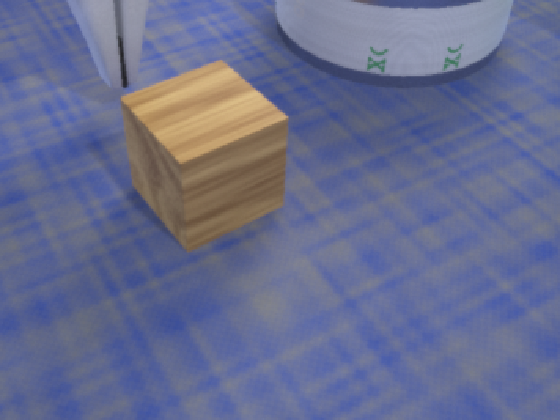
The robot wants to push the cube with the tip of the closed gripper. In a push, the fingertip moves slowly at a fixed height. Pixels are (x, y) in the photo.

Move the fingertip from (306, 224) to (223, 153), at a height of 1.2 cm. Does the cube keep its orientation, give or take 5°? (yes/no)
no
